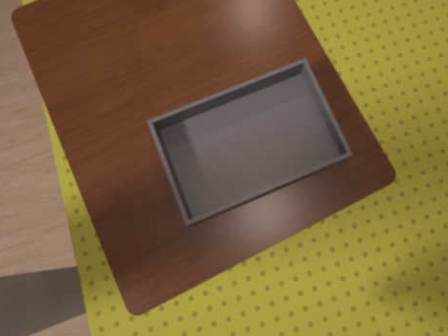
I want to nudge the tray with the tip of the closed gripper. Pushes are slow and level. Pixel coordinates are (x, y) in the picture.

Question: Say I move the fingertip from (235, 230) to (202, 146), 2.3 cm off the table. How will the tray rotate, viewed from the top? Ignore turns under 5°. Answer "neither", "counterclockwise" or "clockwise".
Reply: clockwise

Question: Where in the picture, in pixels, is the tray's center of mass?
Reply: (250, 142)
